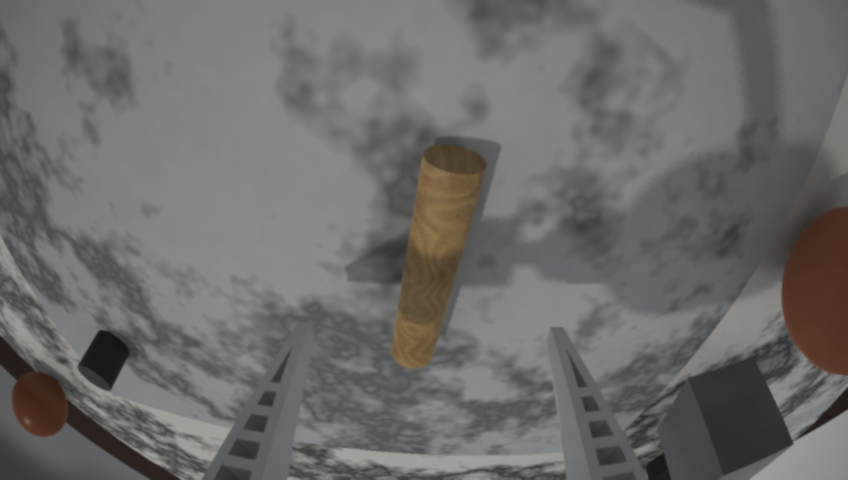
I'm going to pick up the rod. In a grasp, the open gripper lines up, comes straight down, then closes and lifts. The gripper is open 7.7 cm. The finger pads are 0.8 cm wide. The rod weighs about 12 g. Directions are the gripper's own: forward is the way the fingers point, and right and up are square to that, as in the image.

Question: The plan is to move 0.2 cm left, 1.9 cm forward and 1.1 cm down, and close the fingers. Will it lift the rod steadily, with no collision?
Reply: Yes.

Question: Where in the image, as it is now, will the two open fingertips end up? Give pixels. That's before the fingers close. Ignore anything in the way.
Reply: [324, 310] and [527, 313]

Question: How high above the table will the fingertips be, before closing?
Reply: 0.7 cm

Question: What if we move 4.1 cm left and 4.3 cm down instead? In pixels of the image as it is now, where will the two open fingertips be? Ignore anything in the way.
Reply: [245, 385] and [423, 400]

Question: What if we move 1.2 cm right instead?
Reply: [349, 333] and [582, 333]

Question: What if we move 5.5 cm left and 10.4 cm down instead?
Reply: [260, 437] and [395, 452]

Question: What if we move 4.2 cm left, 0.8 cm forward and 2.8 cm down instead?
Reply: [237, 350] and [419, 362]
